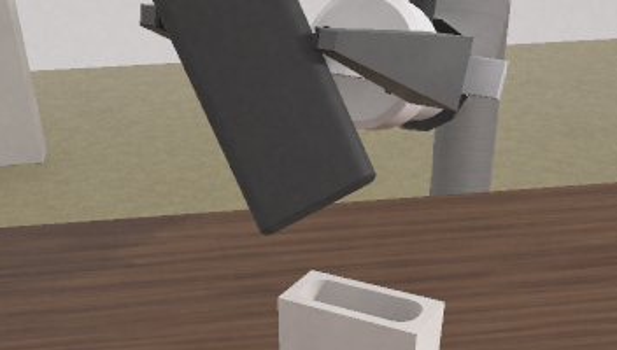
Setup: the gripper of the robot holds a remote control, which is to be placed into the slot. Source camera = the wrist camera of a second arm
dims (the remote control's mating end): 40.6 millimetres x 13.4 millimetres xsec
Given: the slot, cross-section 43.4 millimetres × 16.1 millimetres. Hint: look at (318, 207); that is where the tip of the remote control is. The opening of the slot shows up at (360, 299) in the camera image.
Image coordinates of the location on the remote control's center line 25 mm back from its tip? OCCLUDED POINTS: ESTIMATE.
(285, 134)
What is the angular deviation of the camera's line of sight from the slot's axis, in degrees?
62
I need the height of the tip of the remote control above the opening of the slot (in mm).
32.0
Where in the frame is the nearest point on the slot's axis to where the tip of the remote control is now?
(364, 209)
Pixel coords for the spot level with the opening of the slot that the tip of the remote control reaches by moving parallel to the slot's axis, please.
(318, 297)
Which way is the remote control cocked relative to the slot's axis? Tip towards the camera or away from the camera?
Towards
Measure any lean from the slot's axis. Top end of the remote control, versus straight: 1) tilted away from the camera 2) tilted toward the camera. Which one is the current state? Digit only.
1
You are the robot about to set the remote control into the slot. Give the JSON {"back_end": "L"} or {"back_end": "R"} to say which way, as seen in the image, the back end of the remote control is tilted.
{"back_end": "L"}
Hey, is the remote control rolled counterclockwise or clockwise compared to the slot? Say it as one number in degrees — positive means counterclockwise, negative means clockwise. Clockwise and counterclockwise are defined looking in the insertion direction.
+26
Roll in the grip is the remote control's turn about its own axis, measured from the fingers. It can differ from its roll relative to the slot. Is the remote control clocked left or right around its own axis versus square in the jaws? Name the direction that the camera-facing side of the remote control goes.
Right
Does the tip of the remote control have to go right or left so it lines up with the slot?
Right
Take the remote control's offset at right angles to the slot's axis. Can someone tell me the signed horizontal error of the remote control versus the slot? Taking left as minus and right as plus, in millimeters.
-14.5 mm
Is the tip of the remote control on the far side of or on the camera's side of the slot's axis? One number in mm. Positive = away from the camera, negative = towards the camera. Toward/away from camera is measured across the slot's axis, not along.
+1.5
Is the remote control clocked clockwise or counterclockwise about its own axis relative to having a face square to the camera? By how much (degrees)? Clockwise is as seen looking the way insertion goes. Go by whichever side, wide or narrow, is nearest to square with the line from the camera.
6° clockwise
